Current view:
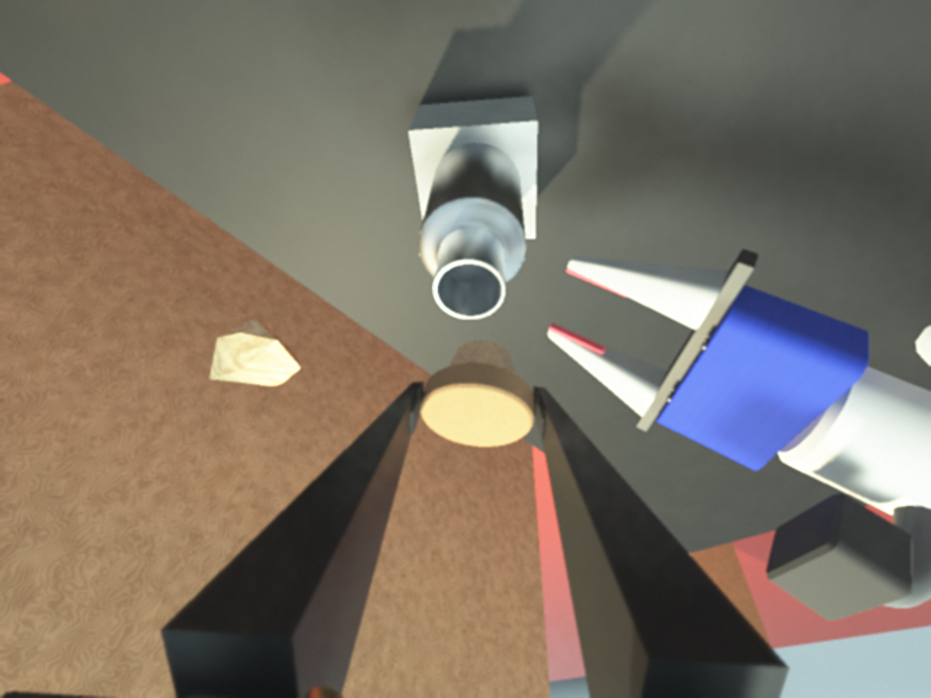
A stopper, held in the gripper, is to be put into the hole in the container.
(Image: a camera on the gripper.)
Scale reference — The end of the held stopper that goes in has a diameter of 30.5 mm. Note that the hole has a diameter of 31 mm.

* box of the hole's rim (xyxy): [436, 263, 502, 316]
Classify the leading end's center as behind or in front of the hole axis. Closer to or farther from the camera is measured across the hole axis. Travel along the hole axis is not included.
behind
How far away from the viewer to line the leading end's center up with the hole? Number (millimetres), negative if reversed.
-6.7
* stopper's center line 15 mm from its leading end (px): (479, 388)
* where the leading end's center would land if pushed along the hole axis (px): (485, 303)
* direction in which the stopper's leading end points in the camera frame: [0.12, -0.76, 0.64]
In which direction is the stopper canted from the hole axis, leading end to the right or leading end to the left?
right
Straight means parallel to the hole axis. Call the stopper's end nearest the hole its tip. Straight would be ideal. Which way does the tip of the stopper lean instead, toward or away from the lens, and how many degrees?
Toward the lens, 6°
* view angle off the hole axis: 36°
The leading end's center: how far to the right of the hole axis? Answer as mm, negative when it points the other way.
7.8
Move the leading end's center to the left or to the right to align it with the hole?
left
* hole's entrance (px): (469, 291)
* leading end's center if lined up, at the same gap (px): (465, 346)
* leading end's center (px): (483, 358)
